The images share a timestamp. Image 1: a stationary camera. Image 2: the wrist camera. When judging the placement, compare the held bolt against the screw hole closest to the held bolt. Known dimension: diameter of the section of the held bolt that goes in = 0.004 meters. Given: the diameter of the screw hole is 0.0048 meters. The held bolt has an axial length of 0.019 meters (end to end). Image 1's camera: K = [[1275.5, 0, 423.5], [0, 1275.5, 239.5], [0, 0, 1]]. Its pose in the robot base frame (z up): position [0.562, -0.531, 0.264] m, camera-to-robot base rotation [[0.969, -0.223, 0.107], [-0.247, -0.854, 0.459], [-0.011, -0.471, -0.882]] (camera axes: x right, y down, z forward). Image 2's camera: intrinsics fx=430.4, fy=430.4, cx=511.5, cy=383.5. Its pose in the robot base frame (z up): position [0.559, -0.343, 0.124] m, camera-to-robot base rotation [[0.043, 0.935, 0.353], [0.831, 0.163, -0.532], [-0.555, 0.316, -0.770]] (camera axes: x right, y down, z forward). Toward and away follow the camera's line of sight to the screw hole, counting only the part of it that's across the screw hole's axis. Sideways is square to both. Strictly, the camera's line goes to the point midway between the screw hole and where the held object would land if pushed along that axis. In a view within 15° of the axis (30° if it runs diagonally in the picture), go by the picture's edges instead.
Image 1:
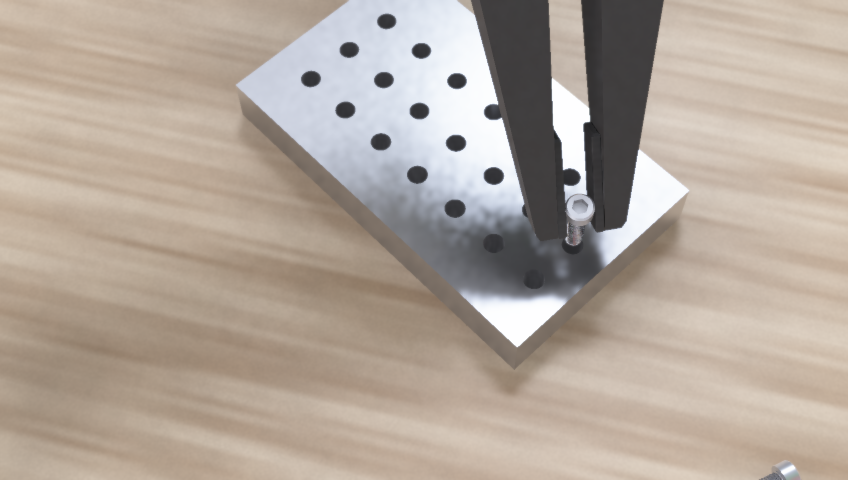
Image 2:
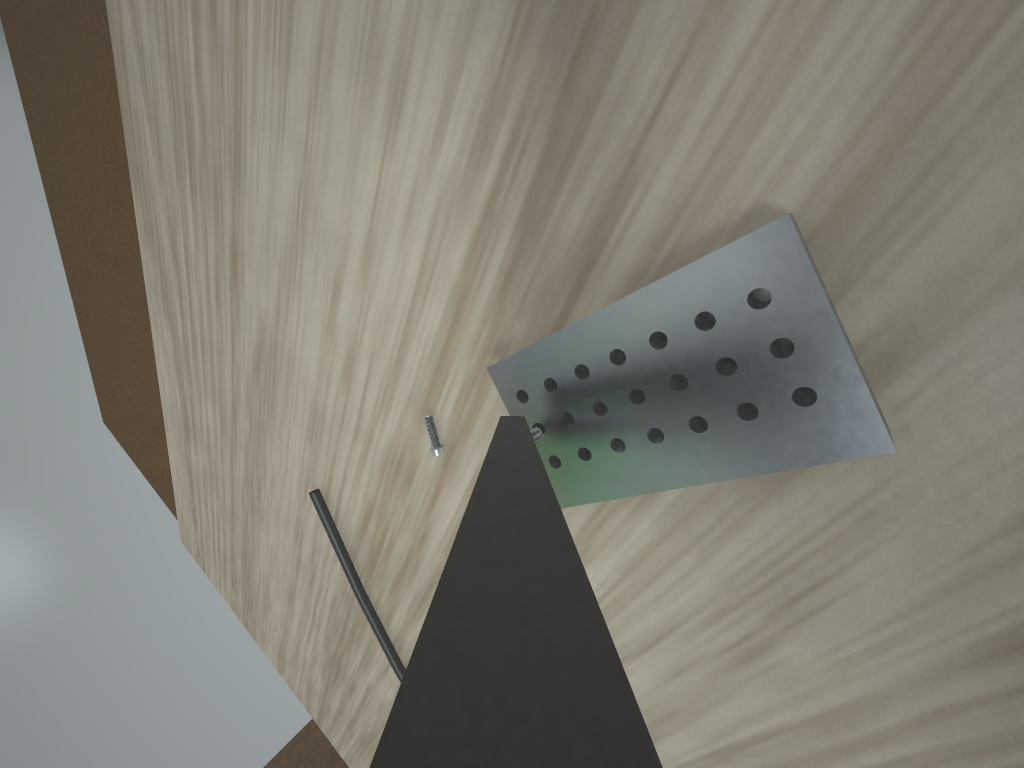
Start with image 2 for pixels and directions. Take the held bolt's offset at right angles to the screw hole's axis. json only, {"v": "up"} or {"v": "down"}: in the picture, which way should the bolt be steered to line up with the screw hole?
{"v": "up"}
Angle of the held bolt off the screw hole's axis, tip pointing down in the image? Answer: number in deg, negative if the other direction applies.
8
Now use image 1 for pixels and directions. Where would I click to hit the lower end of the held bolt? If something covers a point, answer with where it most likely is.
(573, 237)
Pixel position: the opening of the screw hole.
(572, 244)
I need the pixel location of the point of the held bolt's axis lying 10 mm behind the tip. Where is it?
(576, 221)
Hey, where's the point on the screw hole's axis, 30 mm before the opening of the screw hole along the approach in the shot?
(586, 175)
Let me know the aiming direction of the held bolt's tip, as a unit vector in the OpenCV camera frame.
[0.03, 0.34, 0.94]
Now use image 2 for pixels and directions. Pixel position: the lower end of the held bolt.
(538, 432)
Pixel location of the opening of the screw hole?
(538, 429)
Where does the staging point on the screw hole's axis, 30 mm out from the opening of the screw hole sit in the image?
(484, 471)
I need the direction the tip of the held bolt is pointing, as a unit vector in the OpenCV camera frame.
[0.66, -0.24, 0.71]
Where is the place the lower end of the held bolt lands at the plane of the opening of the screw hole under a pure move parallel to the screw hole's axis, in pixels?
(540, 430)
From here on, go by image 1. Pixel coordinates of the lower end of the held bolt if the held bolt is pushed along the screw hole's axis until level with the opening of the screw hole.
(572, 241)
